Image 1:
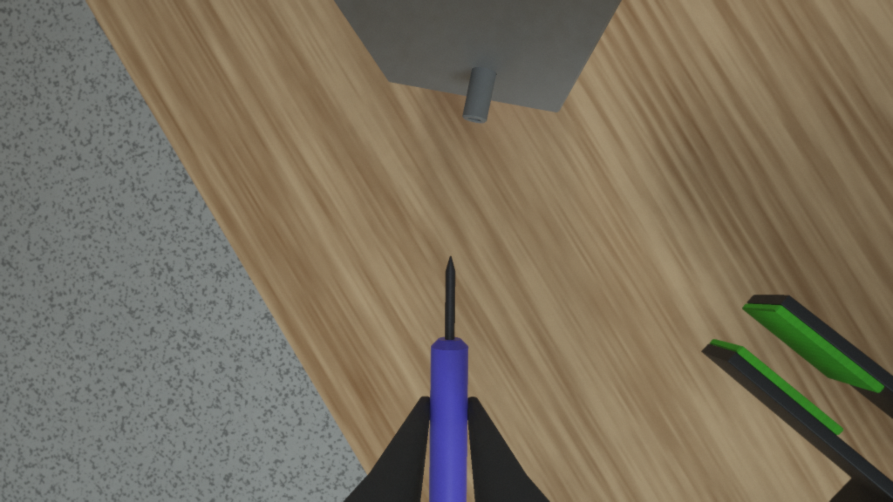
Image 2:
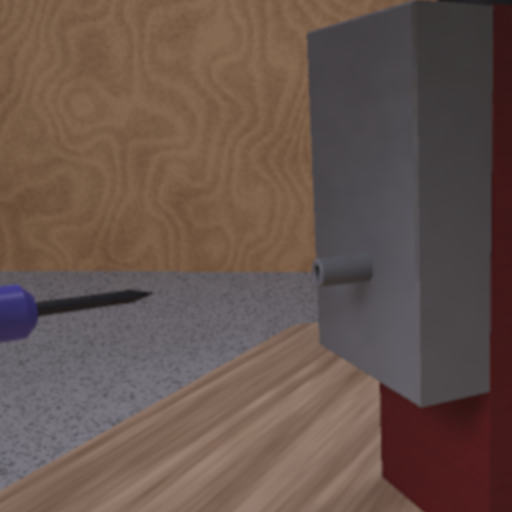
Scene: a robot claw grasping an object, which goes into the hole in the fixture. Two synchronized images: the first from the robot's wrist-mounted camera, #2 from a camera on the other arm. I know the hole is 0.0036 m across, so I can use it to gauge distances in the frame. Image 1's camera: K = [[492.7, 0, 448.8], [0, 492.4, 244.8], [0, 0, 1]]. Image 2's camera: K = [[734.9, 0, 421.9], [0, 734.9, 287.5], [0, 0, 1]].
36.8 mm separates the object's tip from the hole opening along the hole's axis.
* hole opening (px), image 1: [474, 120]
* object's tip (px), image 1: [450, 255]
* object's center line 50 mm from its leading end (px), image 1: [448, 439]
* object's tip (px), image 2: [152, 293]
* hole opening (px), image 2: [316, 273]
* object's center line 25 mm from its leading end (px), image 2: [18, 312]
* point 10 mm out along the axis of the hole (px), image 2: [275, 277]
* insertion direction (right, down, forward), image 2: [0.86, -0.12, 0.50]
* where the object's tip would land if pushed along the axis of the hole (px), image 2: [318, 274]
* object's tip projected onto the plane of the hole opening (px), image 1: [478, 120]

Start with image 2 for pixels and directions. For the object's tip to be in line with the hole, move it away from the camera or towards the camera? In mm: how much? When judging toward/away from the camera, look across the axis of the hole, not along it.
away, 1 mm

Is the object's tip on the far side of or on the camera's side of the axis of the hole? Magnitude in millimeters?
camera's side, 1 mm

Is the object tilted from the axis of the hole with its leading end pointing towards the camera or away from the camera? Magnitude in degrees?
away, 11°

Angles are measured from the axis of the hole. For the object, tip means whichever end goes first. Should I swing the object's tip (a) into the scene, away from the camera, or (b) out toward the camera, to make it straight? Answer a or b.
b

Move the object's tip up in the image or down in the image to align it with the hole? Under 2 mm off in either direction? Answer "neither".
neither
